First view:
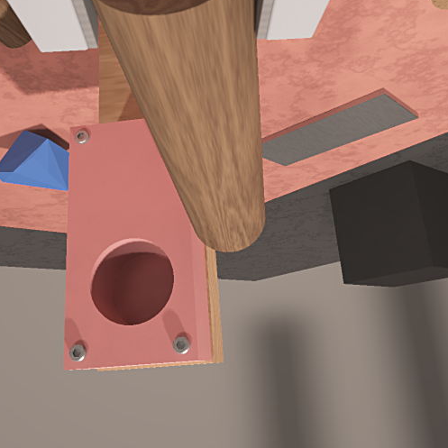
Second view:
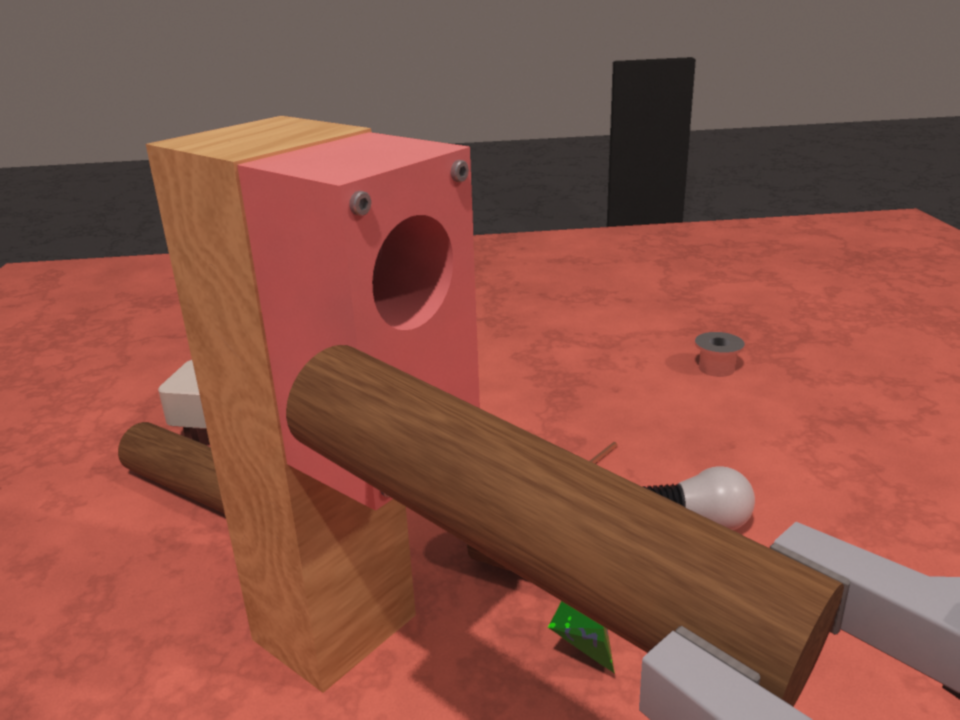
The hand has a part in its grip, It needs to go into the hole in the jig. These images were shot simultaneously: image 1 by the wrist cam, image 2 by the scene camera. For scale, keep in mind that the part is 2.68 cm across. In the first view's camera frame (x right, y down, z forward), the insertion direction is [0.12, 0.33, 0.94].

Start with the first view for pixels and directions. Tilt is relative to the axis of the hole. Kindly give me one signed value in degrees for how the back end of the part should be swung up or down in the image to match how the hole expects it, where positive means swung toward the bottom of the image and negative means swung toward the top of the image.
+5°
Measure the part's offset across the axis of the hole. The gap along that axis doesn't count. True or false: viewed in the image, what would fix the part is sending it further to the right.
False
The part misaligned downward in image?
No
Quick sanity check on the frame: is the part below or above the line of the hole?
Above
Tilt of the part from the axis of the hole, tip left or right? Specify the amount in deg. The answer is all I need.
0 degrees
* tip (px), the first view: (228,216)
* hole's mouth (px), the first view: (131,280)
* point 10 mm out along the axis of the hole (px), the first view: (123,276)
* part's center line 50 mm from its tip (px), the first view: (213,155)
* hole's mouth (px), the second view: (414,273)
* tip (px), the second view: (329,395)
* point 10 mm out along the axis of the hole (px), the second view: (442,280)
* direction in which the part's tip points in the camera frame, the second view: [-0.77, -0.34, 0.55]
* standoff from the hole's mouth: 5 mm
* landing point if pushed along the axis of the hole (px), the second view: (316,390)
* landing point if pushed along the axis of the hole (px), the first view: (229,220)
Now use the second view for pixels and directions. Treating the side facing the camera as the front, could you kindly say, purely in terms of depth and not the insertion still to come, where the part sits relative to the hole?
In front of it
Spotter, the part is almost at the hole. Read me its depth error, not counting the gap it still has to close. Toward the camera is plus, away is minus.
+21 mm
